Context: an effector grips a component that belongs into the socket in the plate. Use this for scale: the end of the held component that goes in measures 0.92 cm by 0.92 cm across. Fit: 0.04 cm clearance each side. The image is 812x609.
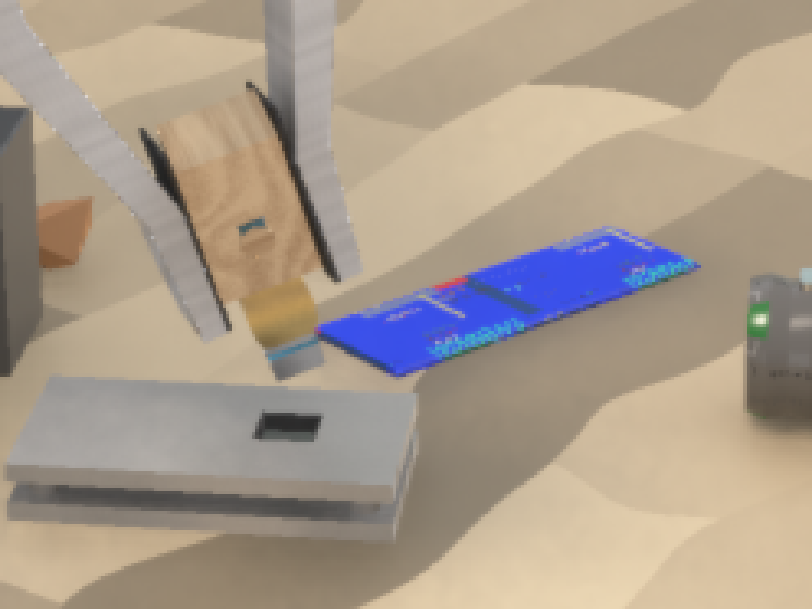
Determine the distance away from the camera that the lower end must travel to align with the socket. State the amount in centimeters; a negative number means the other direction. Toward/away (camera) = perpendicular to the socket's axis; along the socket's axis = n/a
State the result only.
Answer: -1.01
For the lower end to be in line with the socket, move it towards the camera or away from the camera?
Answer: Towards
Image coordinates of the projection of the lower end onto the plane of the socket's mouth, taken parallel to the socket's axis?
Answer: (297, 401)
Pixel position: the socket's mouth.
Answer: (287, 426)
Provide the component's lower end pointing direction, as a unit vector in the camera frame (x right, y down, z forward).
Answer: [0.29, 0.84, 0.45]
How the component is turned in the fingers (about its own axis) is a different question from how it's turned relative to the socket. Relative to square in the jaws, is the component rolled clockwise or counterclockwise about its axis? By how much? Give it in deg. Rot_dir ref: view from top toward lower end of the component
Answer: Can't tell exactly from this view: somewhere between 26° clockwise and 3° counterclockwise. I'd look again from closer, or from another side.
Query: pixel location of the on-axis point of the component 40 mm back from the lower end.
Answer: (230, 173)
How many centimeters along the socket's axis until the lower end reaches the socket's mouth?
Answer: 0.79 cm
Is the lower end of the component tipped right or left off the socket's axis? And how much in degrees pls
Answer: Right, 15°
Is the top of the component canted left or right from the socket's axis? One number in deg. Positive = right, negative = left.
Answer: -15
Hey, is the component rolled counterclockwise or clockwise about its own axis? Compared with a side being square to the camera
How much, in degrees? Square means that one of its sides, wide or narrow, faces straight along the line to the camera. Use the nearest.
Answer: Can't tell exactly from this view: somewhere between 21° clockwise and 9° counterclockwise. I'd look again from closer, or from another side.
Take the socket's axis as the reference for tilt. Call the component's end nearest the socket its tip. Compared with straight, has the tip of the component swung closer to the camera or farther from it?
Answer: farther
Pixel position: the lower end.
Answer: (296, 360)
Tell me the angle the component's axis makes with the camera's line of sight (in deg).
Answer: 58°
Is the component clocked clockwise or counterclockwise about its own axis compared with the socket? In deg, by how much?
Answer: Can't tell exactly from this view: probably between 8° counterclockwise and 38° counterclockwise. A closer look or another angle would help.
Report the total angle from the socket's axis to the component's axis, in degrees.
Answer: 17°
